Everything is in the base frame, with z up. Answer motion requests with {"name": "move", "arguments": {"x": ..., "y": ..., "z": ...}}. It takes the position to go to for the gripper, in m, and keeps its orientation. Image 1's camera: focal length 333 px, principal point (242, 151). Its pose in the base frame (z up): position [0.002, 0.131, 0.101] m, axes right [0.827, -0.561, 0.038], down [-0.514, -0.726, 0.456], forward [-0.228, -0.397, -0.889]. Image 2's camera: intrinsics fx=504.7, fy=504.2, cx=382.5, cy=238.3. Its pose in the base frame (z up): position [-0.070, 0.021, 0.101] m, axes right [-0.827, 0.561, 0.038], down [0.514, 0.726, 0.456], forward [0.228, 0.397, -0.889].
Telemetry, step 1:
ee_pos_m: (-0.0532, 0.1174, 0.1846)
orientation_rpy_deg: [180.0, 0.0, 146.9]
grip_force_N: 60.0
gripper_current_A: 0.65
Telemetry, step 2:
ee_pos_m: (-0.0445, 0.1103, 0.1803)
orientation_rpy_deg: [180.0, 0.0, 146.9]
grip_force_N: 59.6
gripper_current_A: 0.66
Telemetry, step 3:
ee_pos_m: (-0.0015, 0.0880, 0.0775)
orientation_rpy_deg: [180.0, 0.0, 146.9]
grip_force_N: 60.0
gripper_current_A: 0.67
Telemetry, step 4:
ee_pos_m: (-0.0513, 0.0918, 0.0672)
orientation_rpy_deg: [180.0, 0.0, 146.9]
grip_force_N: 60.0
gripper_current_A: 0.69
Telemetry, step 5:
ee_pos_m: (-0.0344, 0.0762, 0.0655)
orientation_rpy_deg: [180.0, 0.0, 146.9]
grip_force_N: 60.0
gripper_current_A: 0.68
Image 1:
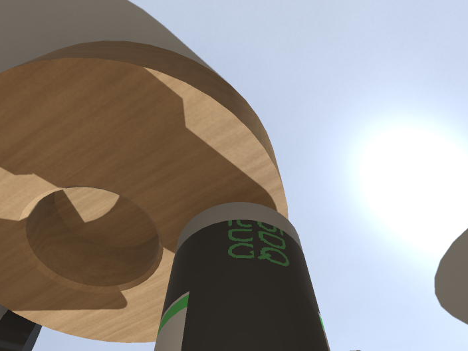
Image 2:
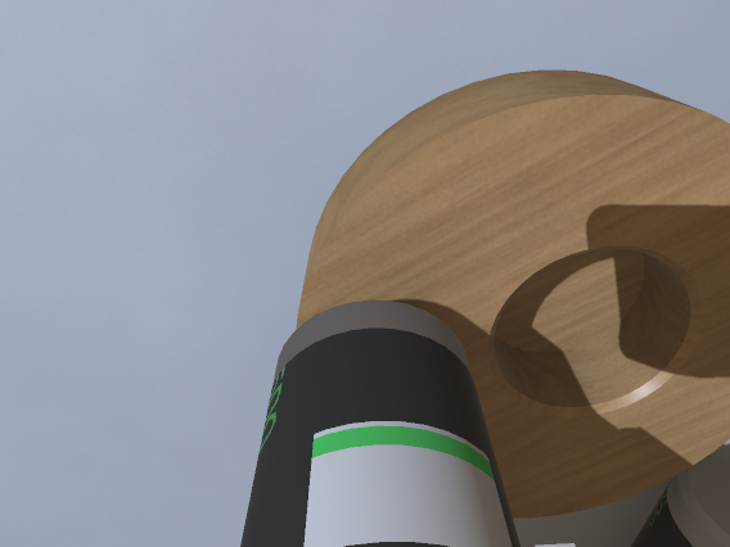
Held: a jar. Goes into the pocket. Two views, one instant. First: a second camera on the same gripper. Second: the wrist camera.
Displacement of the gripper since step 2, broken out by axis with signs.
(0.0101, -0.0341, -0.1148)
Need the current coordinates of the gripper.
(-0.0344, 0.0762, 0.0655)
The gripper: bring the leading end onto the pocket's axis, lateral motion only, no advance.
{"name": "move", "arguments": {"x": -0.0711, "y": 0.0990, "z": 0.0655}}
